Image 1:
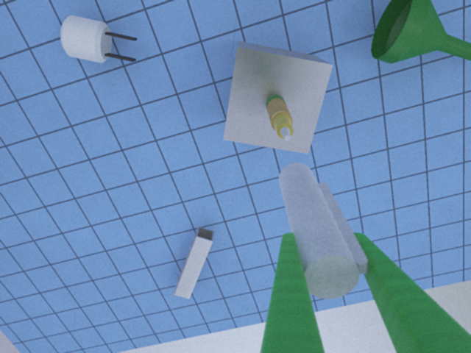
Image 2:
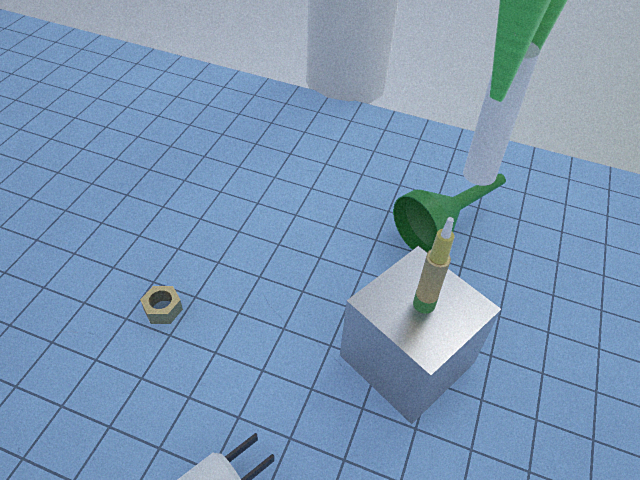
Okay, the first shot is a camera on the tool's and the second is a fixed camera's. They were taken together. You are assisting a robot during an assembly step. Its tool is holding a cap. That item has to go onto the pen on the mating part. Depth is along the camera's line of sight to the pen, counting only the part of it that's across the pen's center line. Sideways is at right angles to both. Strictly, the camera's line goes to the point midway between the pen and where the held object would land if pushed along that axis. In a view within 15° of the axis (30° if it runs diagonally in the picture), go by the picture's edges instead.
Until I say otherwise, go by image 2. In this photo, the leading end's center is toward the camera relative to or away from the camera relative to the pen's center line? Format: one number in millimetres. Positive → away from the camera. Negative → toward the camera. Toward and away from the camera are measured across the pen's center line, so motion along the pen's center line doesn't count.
-1.4

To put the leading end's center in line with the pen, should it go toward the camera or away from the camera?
away

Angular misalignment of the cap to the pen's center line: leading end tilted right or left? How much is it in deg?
right, 1 degree

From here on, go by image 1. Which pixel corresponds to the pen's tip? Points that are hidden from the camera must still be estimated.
(287, 138)

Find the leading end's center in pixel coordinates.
(295, 178)

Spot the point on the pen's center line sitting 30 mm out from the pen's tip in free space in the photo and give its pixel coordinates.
(298, 168)

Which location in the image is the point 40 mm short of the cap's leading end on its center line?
(321, 249)

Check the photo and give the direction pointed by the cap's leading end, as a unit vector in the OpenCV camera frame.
[-0.01, -0.43, 0.90]

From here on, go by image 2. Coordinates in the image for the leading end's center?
(479, 175)

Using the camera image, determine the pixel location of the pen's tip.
(450, 219)

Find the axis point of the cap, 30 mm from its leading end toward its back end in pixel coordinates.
(501, 104)

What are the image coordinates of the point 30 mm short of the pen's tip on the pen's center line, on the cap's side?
(468, 161)

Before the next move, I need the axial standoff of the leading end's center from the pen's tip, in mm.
26.6 mm

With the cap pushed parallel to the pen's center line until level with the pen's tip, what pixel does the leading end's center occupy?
(462, 225)

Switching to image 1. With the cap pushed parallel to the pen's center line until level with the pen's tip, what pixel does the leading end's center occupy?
(286, 150)

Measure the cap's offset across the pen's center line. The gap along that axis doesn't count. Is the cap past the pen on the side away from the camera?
Yes

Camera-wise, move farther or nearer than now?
Nearer
